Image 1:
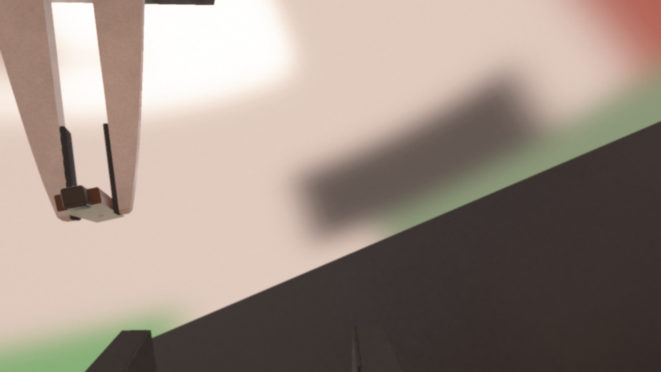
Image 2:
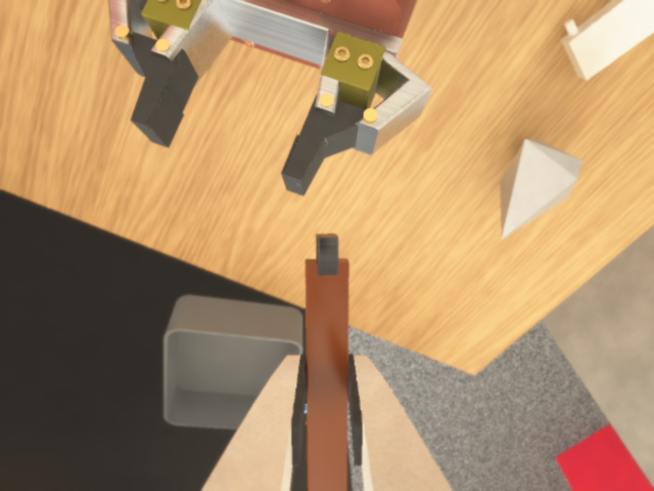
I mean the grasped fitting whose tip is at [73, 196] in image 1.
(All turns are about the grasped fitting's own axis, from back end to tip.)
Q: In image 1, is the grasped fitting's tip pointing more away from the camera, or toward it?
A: toward
